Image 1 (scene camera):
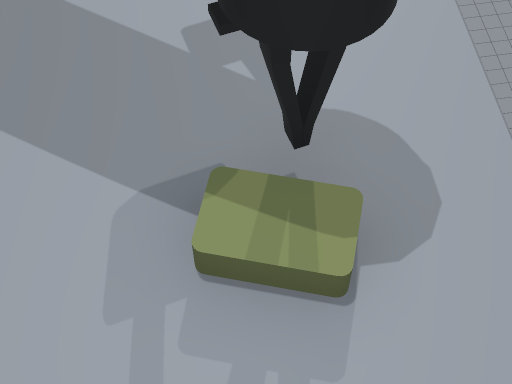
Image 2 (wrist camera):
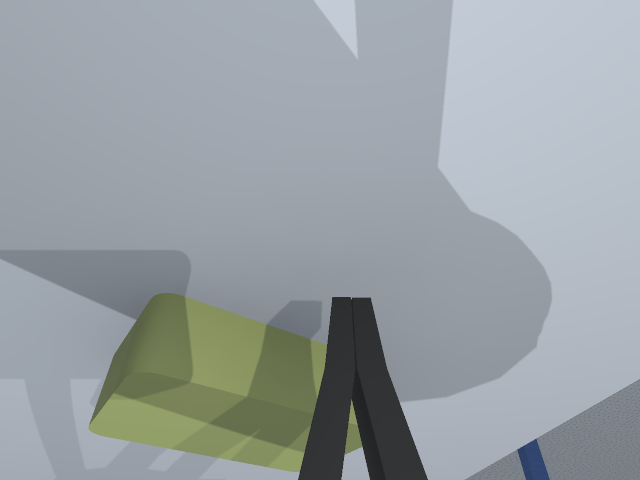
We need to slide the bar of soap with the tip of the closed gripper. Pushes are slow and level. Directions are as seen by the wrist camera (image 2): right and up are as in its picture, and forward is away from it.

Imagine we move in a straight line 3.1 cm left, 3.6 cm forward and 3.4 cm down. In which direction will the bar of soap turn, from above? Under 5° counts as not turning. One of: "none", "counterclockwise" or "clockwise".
none
